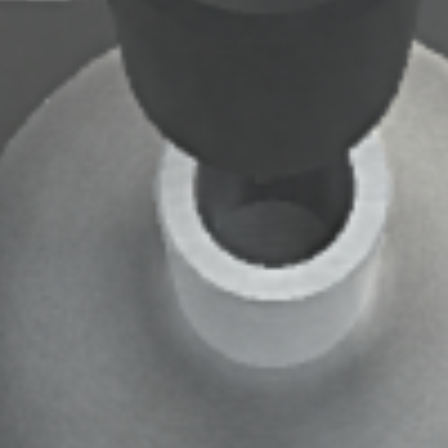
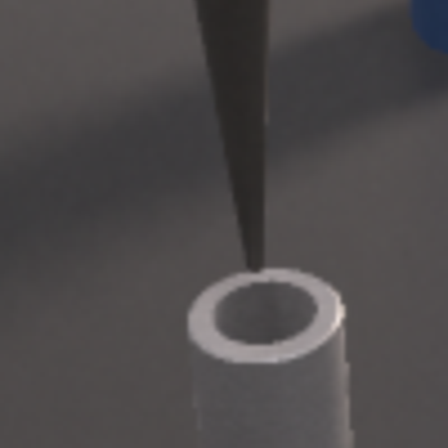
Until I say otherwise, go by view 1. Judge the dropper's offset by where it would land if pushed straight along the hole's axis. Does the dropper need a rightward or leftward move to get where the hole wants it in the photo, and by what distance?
Rightward, 0.6 mm

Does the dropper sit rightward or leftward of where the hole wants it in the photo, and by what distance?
Leftward, 0.6 mm
